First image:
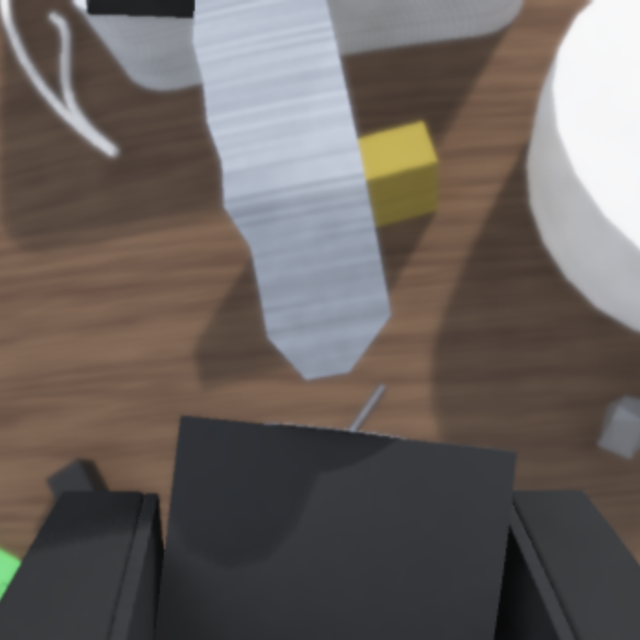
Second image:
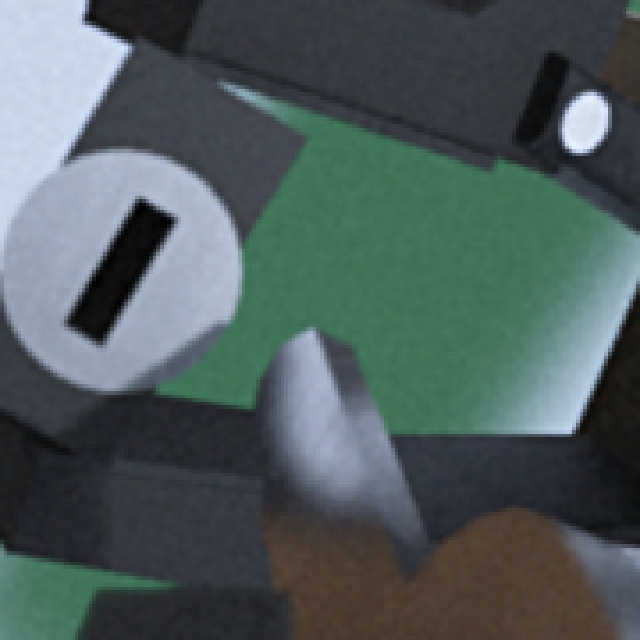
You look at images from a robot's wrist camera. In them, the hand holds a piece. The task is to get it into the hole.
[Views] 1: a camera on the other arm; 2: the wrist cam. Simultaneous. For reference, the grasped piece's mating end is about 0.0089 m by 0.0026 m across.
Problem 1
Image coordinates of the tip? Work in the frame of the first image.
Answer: (328, 374)

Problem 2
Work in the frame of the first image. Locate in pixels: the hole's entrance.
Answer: (339, 436)

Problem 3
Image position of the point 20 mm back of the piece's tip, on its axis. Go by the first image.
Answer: (269, 70)

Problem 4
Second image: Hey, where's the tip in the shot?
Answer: (287, 372)

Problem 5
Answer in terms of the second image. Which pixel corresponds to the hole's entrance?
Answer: (120, 272)

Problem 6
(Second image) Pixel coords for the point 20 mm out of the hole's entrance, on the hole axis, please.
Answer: (107, 307)

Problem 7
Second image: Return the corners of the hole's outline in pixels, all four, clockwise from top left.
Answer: (138, 195), (179, 219), (102, 348), (61, 324)

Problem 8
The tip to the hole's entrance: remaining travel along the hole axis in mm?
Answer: 3 mm

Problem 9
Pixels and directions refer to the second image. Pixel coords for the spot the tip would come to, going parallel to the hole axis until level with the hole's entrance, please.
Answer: (283, 365)

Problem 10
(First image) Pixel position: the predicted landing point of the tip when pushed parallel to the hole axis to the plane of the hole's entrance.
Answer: (322, 422)

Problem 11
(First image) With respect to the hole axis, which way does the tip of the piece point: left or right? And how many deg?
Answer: Right, 16 degrees

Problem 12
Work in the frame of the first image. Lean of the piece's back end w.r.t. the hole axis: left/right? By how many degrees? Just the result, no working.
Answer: Left, 16 degrees

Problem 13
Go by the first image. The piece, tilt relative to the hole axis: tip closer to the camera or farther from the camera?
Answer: Farther

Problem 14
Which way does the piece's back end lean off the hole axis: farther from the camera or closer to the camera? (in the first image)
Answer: Closer

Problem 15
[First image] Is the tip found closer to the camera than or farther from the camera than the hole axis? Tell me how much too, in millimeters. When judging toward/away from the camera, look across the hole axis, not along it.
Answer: Closer, 12 mm
